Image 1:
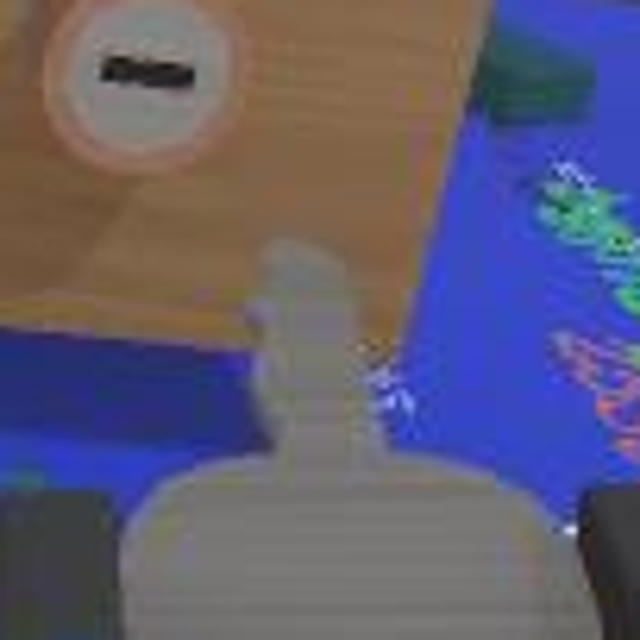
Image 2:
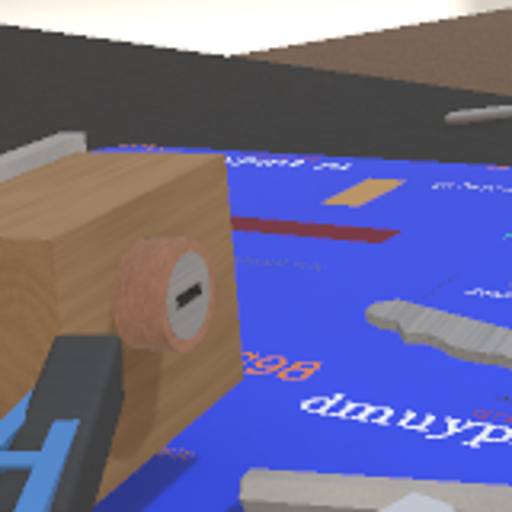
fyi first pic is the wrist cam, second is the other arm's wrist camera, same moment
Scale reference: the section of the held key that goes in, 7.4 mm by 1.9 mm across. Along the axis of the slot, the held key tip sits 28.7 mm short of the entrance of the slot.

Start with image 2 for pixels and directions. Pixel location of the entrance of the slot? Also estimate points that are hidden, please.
(188, 295)
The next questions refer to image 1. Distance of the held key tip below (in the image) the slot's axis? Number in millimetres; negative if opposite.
3.0
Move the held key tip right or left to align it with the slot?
left
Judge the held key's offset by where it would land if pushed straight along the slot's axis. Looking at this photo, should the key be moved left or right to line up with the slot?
It should be moved left.
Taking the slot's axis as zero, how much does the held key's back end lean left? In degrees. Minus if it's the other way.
10
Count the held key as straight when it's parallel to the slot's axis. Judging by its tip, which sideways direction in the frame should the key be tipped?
Left
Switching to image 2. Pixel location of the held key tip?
(369, 312)
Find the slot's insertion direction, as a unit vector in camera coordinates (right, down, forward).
[-0.93, 0.03, 0.36]
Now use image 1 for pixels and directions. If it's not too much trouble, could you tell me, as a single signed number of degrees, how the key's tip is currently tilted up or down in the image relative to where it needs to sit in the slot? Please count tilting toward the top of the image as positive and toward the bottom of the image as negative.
+6°
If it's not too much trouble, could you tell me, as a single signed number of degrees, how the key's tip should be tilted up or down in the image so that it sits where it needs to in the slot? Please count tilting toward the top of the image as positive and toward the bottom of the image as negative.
-6°
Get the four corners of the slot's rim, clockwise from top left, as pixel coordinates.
(105, 54), (196, 66), (190, 92), (99, 80)
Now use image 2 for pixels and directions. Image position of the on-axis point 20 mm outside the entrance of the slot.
(306, 302)
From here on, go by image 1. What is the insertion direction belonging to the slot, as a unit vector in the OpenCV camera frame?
[-0.24, -0.27, 0.93]
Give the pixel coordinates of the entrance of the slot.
(148, 73)
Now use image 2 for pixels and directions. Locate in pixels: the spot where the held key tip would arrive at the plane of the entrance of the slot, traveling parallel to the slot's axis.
(200, 302)
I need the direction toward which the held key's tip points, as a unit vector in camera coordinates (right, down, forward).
[-0.87, -0.13, 0.48]
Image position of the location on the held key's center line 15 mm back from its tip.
(458, 337)
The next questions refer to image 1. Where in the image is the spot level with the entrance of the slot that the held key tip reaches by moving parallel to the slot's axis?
(183, 106)
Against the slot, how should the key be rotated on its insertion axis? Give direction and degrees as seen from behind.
Clockwise 12°
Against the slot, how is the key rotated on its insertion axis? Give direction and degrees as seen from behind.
Anticlockwise 12°
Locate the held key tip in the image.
(283, 250)
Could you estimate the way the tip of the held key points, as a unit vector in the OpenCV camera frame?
[-0.07, -0.37, 0.93]
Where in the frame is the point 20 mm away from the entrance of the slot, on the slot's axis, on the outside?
(211, 167)
